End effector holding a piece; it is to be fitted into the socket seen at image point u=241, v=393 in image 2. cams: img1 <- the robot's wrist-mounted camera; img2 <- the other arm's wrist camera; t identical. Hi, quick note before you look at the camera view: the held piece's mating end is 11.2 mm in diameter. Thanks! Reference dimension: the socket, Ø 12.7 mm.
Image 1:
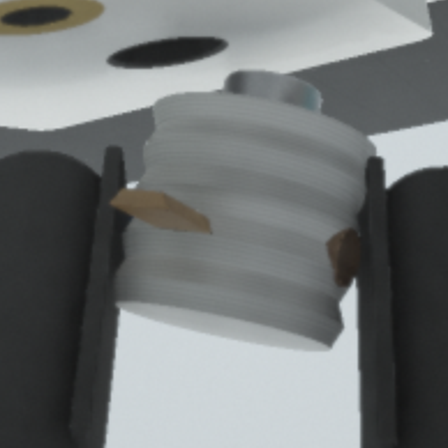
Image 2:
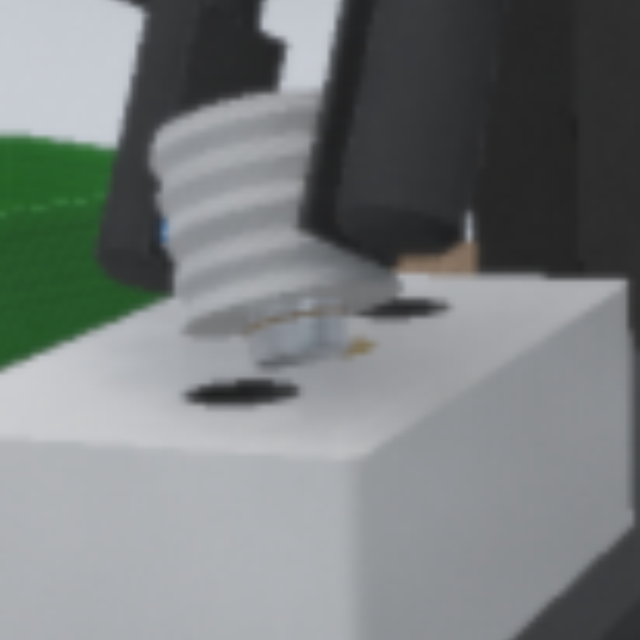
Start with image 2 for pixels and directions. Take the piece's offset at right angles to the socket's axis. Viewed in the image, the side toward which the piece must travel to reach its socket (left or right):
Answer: Left
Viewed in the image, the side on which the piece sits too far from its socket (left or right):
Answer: Right
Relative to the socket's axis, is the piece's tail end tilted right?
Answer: no
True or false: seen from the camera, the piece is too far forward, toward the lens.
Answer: True
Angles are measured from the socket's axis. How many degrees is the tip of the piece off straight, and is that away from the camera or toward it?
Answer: 20.5°, toward the camera
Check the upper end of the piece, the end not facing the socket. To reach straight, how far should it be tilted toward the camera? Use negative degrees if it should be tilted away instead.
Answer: 20.5°
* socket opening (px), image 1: [167, 53]
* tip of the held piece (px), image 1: [274, 87]
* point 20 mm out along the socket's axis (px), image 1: [194, 228]
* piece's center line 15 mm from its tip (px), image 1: [246, 215]
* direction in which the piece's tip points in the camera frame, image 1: [0.20, -0.94, 0.26]
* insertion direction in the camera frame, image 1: [-0.16, -0.98, 0.13]
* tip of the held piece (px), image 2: [302, 358]
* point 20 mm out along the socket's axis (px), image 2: [233, 220]
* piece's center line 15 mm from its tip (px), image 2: [277, 227]
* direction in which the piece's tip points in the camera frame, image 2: [0.18, 0.97, -0.14]
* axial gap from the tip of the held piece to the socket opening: 5.6 mm
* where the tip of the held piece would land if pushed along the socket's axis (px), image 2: [304, 407]
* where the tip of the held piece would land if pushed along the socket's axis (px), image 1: [266, 39]
